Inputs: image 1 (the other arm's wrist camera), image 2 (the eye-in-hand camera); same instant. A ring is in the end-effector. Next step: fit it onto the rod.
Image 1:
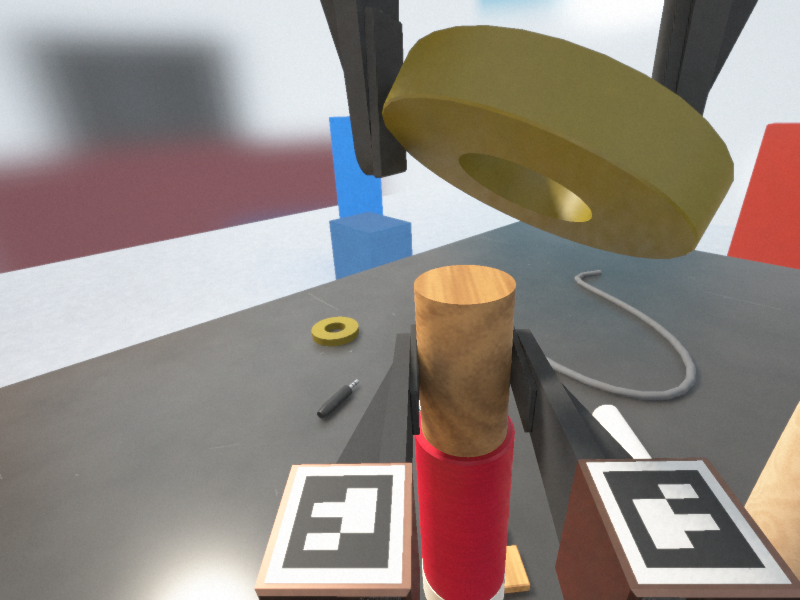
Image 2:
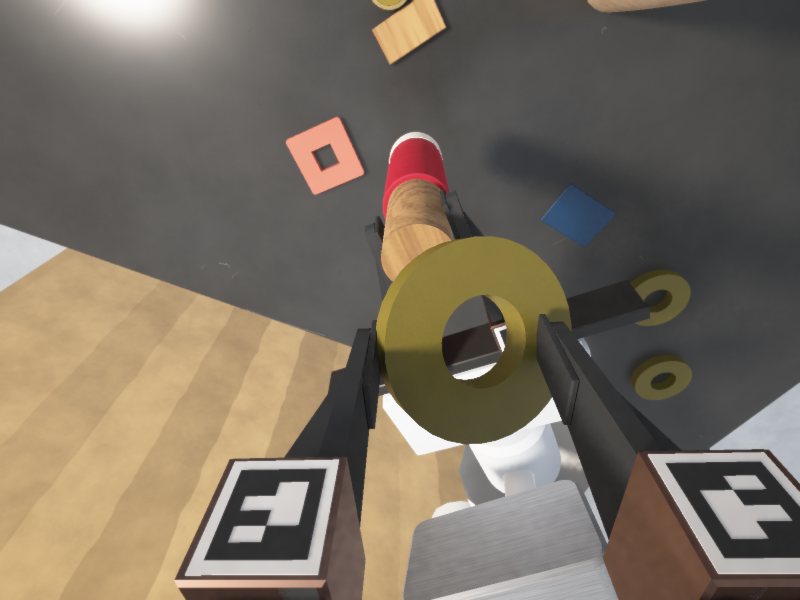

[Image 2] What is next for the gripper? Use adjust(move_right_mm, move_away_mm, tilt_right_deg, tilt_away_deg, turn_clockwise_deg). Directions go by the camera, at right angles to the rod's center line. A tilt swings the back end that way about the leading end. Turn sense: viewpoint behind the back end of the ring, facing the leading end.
adjust(-11.2, -12.5, -23, 27, 0)
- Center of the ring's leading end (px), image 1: (522,189)
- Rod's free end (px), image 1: (464,282)
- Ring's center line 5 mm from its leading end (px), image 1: (537,160)
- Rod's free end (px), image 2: (418,258)
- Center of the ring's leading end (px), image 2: (468,336)
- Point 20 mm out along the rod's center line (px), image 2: (419,296)
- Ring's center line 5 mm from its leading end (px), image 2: (477,339)
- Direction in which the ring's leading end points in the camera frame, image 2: [-0.31, -0.07, 0.95]
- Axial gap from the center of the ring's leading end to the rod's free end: 22.0 mm
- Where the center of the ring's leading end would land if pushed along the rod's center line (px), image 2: (460,290)
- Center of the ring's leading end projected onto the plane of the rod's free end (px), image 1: (514,312)
